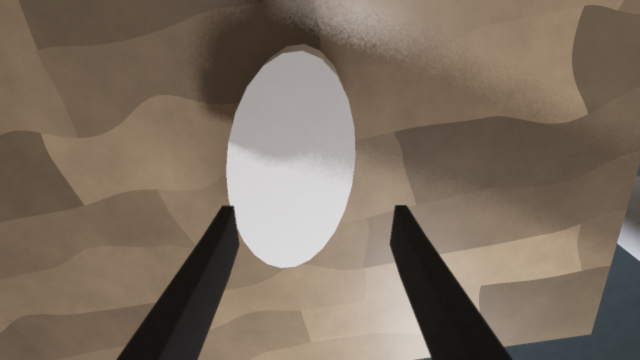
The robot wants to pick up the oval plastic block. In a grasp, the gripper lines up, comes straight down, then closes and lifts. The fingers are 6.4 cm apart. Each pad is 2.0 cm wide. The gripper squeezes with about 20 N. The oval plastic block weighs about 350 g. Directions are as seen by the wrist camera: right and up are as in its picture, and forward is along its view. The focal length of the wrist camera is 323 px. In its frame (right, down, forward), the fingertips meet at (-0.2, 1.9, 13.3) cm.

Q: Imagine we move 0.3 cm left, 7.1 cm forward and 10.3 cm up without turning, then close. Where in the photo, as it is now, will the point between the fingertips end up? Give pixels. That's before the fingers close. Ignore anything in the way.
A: (312, 48)

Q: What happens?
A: It slips out as the fingers close.
